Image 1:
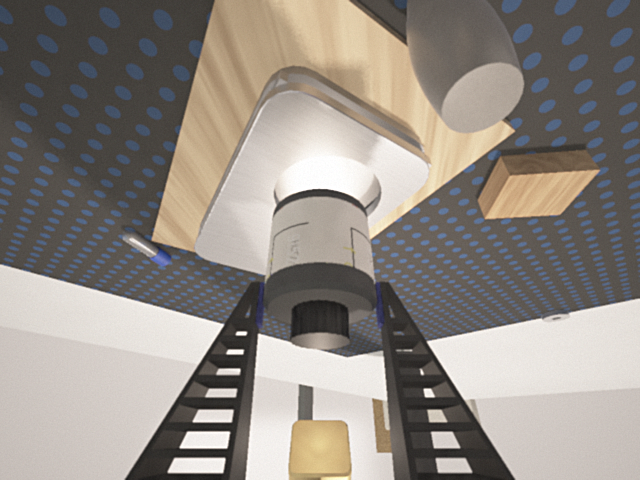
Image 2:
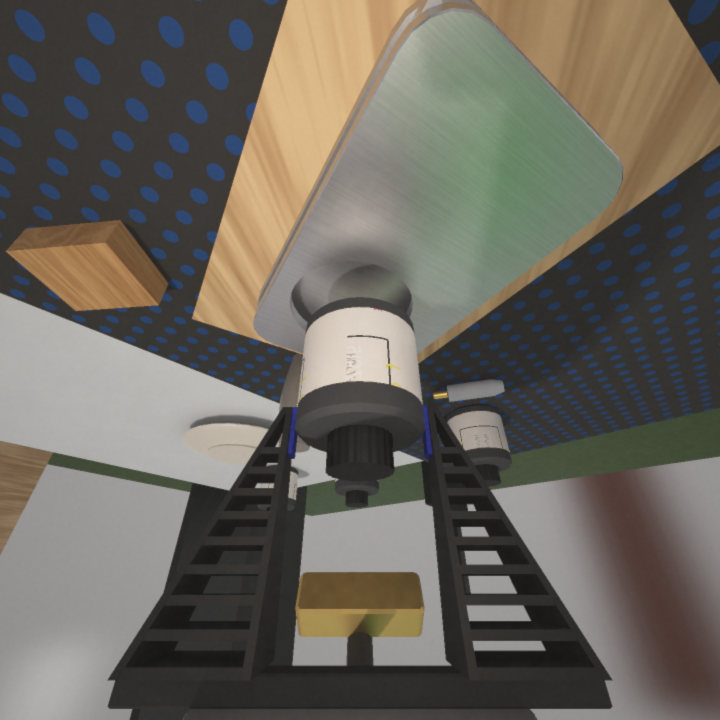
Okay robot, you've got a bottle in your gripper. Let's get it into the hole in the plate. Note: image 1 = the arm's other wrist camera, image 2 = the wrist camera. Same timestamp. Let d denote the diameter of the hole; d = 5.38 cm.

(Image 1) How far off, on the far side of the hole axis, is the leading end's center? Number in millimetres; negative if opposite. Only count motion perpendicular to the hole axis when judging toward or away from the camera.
-0.1
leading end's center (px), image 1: (319, 217)
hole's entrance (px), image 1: (327, 198)
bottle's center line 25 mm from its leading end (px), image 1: (319, 263)
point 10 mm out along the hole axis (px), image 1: (327, 213)
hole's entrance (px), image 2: (351, 309)
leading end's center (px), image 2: (360, 331)
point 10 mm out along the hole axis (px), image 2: (351, 327)
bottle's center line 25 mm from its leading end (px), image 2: (360, 383)
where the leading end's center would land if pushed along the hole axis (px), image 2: (360, 309)
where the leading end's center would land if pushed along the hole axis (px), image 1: (319, 198)
